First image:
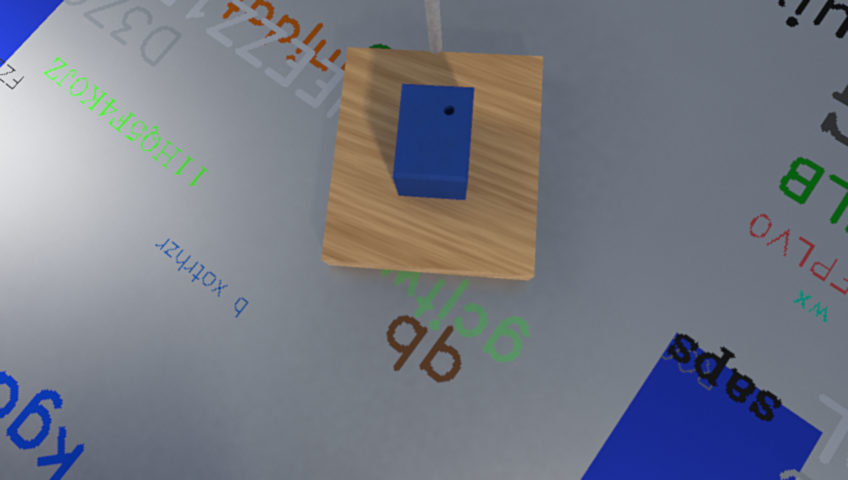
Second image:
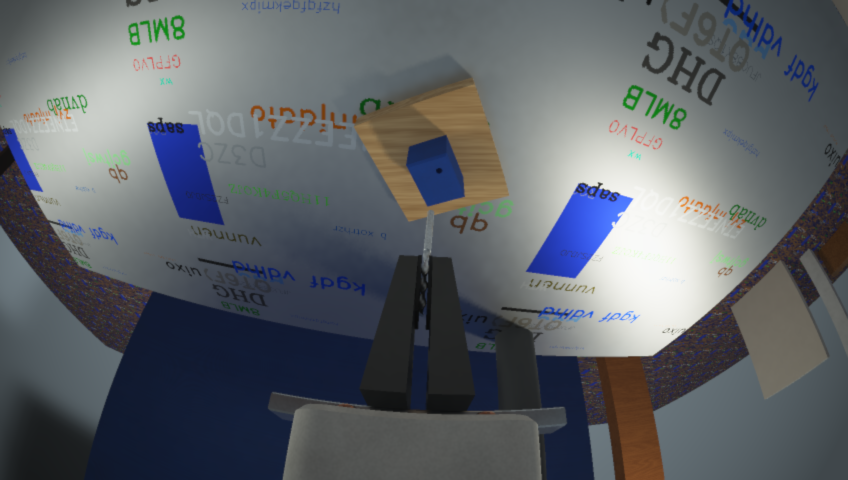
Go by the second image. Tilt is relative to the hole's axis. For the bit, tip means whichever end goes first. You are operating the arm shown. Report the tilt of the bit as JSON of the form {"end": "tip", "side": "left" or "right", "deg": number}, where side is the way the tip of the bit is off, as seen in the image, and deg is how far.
{"end": "tip", "side": "right", "deg": 2}
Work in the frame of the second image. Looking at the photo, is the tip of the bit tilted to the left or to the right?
To the right.
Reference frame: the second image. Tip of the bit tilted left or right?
Right
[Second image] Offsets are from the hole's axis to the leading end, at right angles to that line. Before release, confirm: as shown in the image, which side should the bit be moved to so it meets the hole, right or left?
Right
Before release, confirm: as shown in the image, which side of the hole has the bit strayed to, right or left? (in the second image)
Left
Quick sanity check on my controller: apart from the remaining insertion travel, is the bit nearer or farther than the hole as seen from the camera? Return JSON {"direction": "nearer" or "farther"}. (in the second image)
{"direction": "farther"}
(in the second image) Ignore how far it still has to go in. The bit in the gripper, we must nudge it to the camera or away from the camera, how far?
To the camera, 1 mm.
